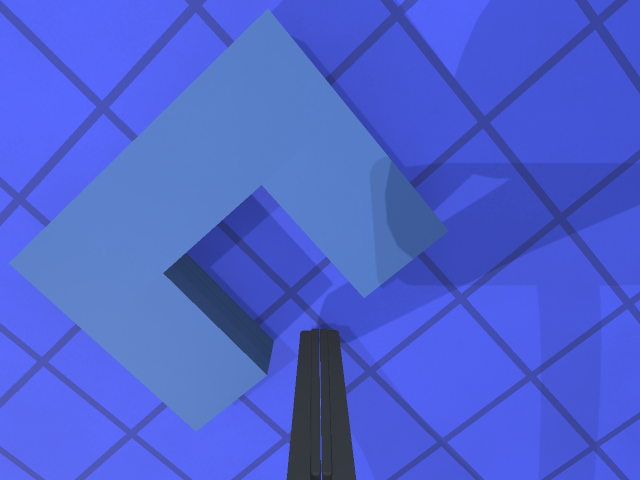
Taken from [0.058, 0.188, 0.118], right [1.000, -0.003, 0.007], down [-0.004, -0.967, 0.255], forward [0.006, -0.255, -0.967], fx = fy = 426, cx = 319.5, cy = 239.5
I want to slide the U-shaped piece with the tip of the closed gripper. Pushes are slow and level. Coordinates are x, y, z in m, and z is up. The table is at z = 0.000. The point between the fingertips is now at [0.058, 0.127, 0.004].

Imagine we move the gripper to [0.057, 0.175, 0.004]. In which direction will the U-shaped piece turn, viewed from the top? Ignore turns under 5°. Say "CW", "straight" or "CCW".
CCW
